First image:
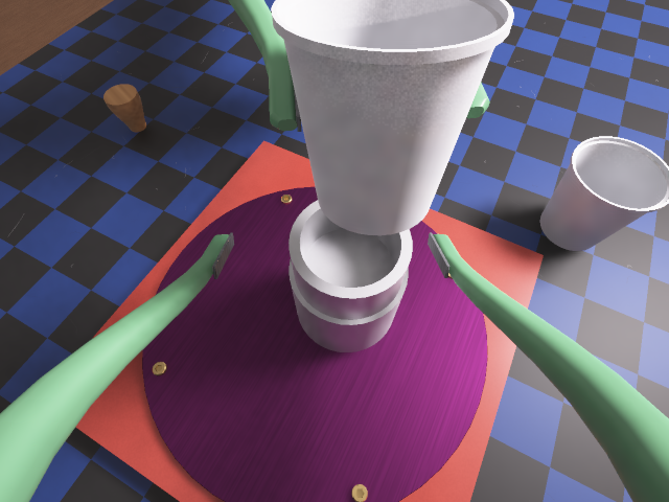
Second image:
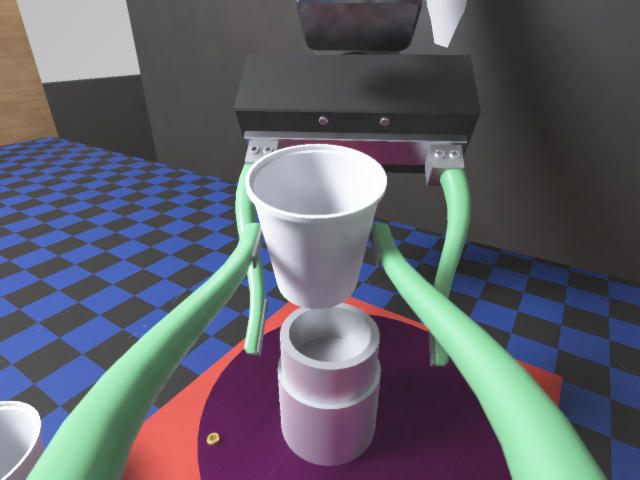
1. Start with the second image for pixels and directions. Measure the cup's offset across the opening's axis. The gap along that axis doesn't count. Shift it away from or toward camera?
Toward
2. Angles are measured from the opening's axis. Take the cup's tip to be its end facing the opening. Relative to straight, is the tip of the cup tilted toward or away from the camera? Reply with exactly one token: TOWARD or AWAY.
AWAY
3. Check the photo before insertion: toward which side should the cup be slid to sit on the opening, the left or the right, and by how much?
The right, 5.6 mm
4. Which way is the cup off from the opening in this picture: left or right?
left
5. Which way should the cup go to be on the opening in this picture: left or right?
right
